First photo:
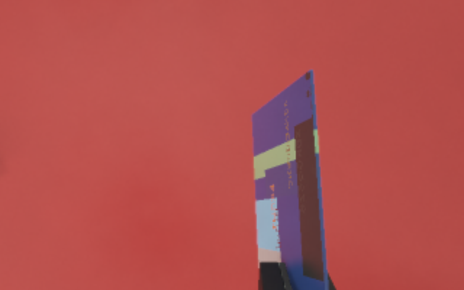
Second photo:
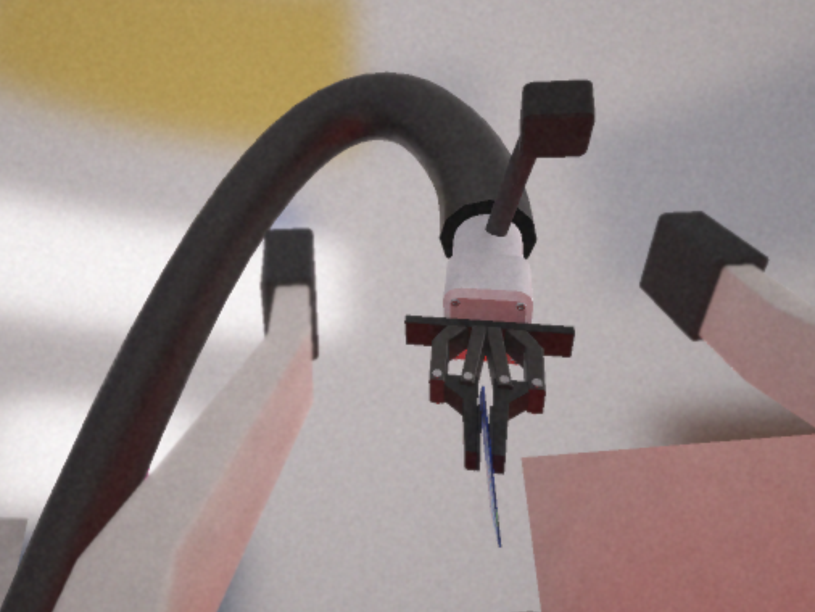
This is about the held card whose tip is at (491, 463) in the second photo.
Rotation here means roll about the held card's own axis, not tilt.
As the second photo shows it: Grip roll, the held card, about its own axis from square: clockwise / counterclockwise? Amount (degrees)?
8 degrees counterclockwise
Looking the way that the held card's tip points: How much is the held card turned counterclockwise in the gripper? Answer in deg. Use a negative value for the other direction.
-8
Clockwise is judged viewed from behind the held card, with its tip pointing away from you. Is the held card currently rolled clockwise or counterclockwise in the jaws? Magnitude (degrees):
8 degrees clockwise
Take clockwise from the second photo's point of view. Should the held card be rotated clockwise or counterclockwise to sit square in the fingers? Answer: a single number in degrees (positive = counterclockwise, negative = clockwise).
-8
